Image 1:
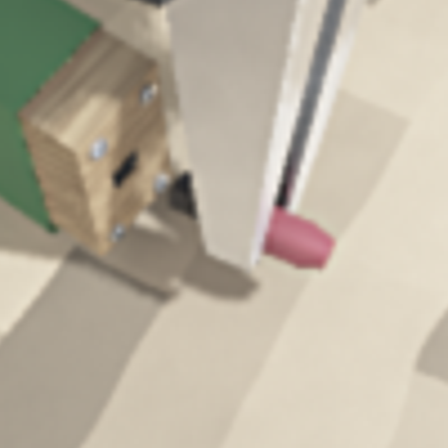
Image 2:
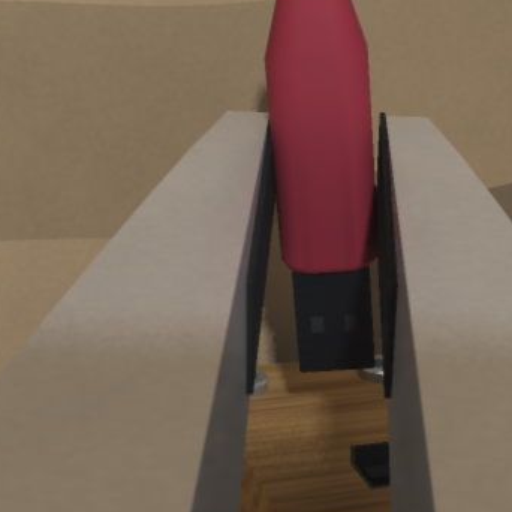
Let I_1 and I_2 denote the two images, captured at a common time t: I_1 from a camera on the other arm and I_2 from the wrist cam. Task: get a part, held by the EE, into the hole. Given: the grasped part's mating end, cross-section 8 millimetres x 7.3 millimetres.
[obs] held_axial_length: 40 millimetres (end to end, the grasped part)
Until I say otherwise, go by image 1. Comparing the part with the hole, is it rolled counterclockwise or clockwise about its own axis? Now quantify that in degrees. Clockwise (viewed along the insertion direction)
Clockwise, 22 deg
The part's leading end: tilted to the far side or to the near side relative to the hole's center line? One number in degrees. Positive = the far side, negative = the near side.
-3
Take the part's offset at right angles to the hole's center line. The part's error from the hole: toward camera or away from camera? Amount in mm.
Away from camera, 8 mm.
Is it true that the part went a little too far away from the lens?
Yes
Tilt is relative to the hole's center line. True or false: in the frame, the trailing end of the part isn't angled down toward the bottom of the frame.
True
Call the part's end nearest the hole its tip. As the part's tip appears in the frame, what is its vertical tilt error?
Tip tilted down
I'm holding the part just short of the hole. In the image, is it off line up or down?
up
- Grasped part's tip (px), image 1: [174, 189]
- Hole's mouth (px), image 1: [125, 169]
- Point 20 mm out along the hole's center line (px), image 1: [193, 214]
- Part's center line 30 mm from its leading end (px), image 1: [290, 238]
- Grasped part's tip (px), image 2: [337, 355]
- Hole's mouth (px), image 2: [394, 462]
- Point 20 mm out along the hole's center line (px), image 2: [415, 290]
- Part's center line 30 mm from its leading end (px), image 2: [319, 89]
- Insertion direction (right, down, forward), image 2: [-0.10, 0.96, 0.27]
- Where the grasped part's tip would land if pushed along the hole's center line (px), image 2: [328, 439]
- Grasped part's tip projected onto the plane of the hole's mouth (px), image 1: [140, 167]
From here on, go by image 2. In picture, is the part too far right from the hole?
No
